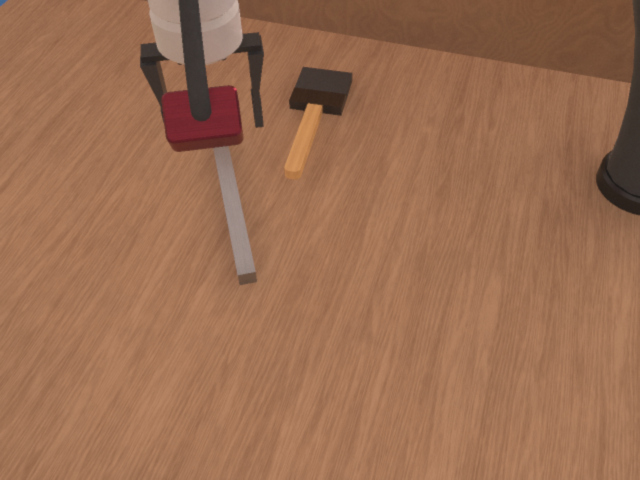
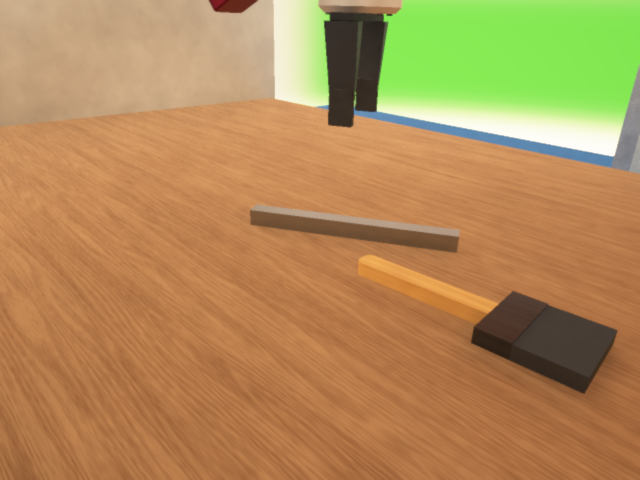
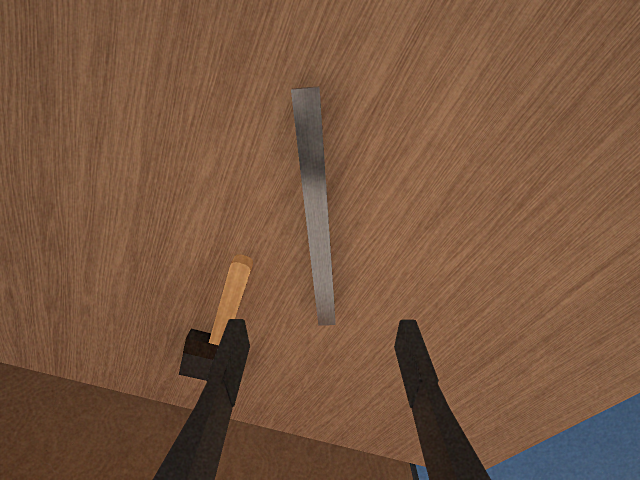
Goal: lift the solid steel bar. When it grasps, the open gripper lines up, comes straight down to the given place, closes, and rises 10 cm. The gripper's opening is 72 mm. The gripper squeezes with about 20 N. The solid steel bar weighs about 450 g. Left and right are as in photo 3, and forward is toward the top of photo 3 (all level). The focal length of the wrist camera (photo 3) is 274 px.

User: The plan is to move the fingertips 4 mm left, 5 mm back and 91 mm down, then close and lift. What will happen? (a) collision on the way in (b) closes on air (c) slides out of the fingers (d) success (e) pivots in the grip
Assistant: b

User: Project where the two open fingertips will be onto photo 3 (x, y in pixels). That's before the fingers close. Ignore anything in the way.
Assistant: (270, 243) and (363, 243)

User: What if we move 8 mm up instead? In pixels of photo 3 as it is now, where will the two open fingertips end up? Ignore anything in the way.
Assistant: (243, 348) and (400, 348)

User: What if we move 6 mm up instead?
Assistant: (245, 342) and (399, 343)

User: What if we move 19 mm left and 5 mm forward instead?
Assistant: (206, 325) and (358, 326)

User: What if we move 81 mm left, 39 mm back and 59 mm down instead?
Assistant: (164, 304) and (261, 304)

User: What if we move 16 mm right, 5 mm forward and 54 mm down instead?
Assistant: (290, 260) and (402, 260)

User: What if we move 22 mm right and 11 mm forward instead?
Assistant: (291, 317) and (447, 318)

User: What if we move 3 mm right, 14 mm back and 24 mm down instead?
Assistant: (265, 316) and (388, 316)
